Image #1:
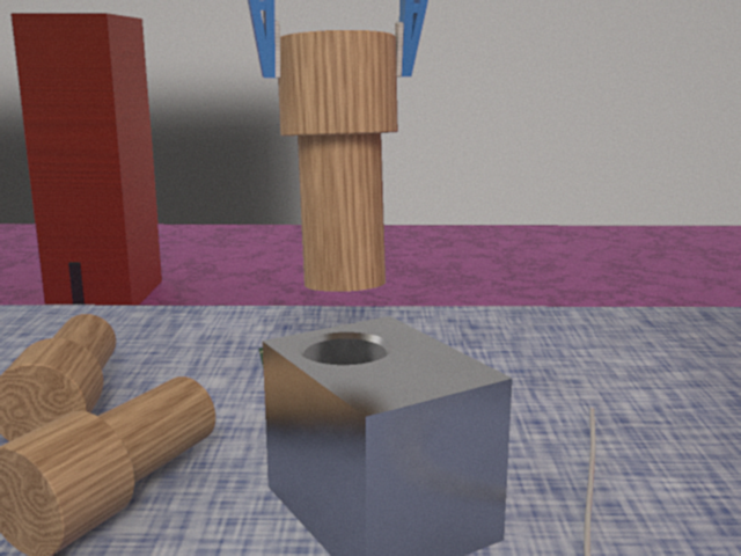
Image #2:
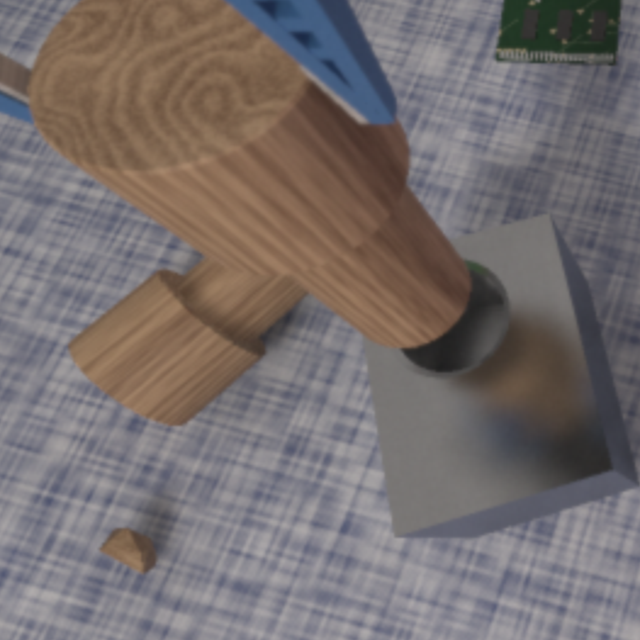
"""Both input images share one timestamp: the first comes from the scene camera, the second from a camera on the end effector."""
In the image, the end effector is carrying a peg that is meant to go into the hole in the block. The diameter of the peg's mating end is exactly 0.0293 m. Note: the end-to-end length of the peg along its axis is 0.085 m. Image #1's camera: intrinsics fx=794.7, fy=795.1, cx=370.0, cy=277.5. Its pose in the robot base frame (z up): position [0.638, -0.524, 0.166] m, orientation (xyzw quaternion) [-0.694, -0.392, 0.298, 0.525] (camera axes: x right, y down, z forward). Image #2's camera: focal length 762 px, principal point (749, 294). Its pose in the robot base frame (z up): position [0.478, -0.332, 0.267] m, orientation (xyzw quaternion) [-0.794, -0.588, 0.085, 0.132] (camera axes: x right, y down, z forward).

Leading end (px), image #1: (345, 283)
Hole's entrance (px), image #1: (345, 347)
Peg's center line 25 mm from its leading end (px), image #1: (342, 214)
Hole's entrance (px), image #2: (447, 316)
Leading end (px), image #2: (410, 292)
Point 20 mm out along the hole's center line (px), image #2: (419, 294)
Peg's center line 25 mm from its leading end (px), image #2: (365, 245)
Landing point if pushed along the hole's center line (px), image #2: (446, 320)
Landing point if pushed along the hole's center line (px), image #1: (345, 348)

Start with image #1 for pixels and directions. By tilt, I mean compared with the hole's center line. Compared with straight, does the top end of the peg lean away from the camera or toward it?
away

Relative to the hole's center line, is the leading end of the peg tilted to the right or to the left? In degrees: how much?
2 degrees right

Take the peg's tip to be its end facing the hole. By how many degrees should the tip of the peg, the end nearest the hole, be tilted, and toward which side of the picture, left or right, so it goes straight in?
2° to the left
